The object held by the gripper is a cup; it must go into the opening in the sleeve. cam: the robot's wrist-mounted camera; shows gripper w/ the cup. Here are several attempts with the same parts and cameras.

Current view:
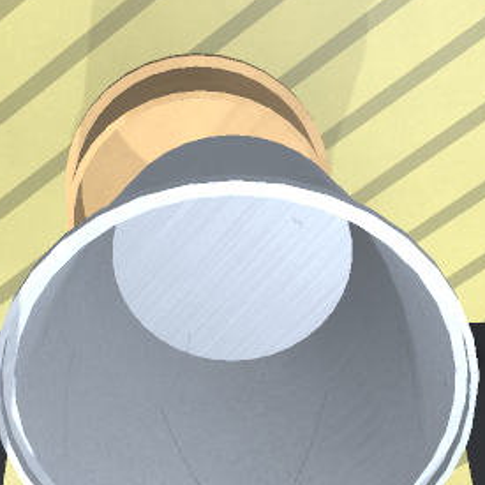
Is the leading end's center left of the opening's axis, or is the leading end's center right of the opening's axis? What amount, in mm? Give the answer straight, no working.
Right, 4.7 mm
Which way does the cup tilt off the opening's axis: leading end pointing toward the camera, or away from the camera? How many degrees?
Toward, 3 deg
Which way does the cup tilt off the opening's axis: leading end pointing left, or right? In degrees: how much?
Right, 3 deg
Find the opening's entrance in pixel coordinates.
x=201, y=226

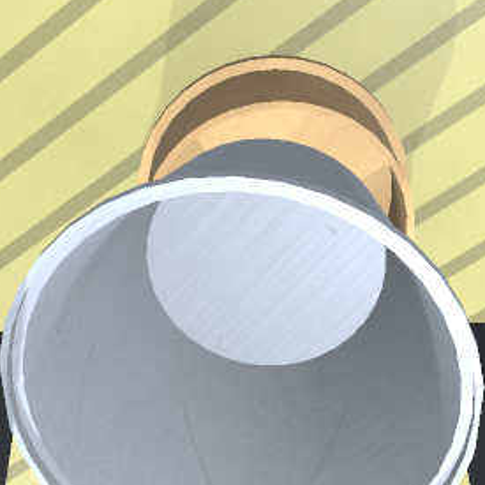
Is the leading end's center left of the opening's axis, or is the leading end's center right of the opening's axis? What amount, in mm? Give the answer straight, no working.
Left, 2.6 mm
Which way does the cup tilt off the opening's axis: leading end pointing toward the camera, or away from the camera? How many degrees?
Away, 2 deg
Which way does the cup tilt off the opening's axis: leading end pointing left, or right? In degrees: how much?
Right, 7 deg
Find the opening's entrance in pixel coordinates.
x=277, y=236

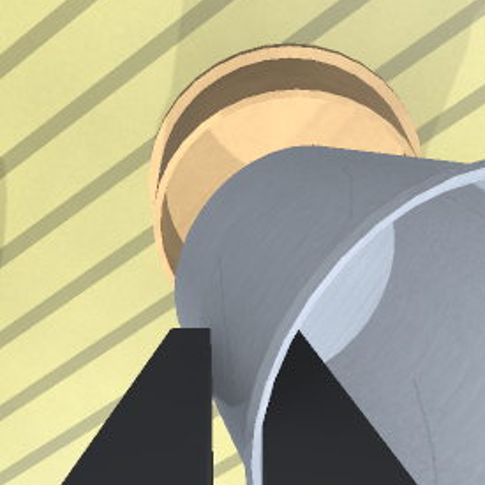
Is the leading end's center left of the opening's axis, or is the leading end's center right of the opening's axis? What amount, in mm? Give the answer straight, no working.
Left, 1.2 mm
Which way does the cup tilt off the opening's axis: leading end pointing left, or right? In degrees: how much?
Left, 27 deg
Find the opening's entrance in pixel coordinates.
x=291, y=227

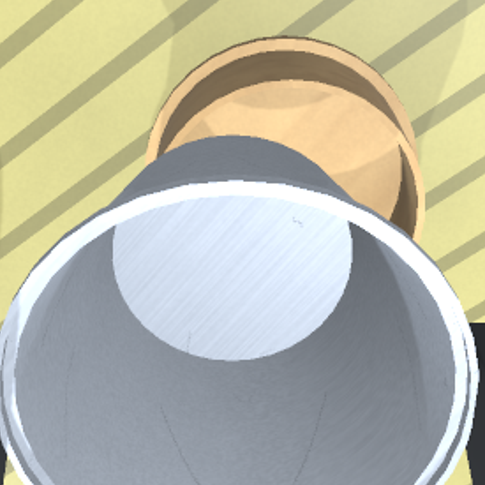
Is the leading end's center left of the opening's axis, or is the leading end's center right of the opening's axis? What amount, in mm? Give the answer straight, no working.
Left, 9.9 mm
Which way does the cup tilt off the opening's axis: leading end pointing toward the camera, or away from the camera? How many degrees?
0 deg
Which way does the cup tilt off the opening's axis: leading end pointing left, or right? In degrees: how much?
0 deg
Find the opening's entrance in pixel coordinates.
x=286, y=218

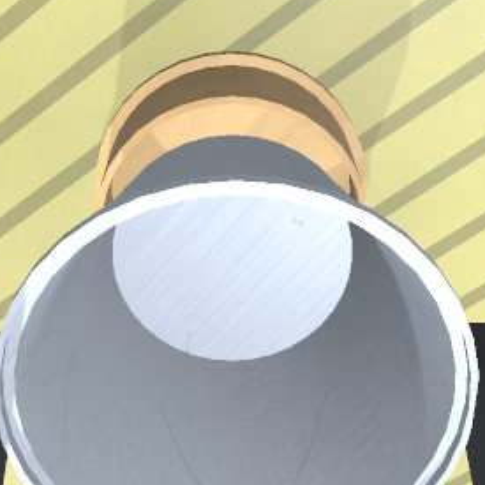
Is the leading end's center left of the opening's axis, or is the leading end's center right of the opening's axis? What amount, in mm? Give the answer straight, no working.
0.0 mm
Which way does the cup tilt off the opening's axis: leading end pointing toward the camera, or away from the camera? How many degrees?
0 deg
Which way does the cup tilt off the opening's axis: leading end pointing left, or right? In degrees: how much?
0 deg
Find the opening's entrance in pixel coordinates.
x=231, y=232

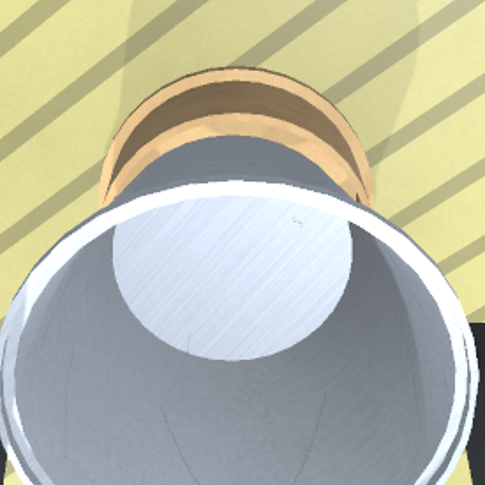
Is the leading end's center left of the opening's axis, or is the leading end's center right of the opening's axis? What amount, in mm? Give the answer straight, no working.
Left, 0.7 mm
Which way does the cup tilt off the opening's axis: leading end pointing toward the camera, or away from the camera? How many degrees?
0 deg
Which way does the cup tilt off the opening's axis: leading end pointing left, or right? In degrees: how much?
0 deg
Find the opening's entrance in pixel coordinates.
x=236, y=250

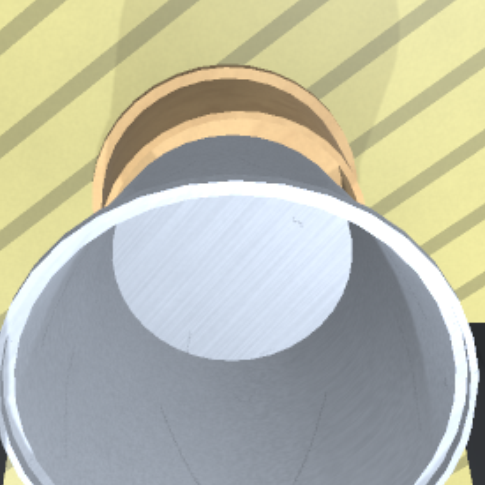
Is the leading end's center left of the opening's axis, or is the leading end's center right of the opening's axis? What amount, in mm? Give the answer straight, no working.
Left, 1.0 mm
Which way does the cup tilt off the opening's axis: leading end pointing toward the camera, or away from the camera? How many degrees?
Away, 1 deg
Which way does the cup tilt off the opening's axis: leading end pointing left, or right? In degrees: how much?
Right, 5 deg
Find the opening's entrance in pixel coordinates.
x=235, y=243
